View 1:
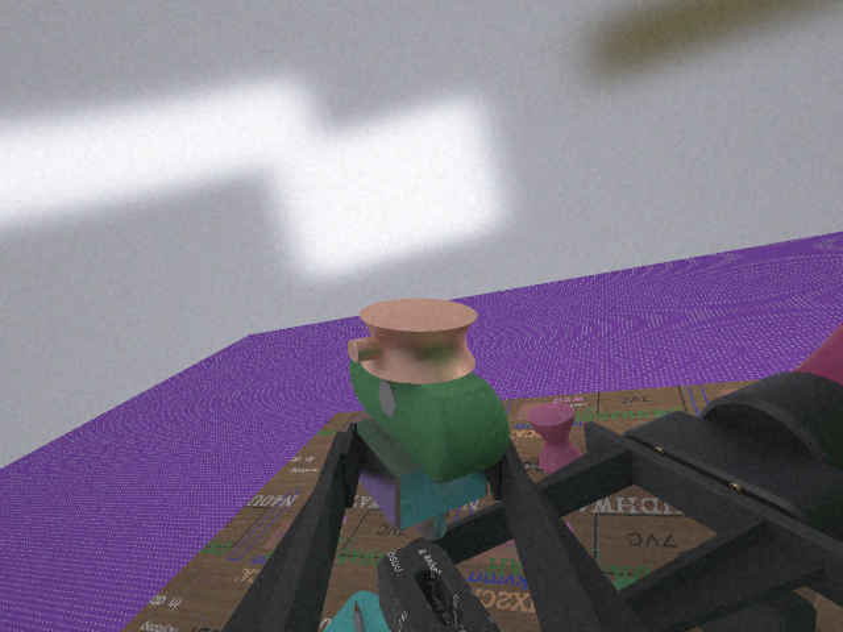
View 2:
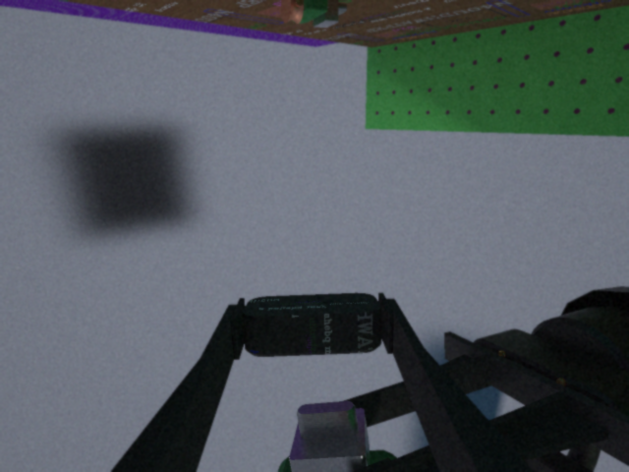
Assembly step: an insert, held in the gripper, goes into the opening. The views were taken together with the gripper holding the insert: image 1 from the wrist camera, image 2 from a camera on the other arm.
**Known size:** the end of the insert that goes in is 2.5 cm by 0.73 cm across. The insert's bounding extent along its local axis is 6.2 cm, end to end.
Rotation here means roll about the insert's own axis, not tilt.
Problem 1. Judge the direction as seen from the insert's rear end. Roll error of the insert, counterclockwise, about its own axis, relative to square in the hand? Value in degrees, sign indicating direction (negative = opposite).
+28

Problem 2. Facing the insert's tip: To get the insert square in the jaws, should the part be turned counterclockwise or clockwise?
counterclockwise

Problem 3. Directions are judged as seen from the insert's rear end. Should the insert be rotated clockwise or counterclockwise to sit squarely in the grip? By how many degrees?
28 deg clockwise

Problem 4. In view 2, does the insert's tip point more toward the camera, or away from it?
toward
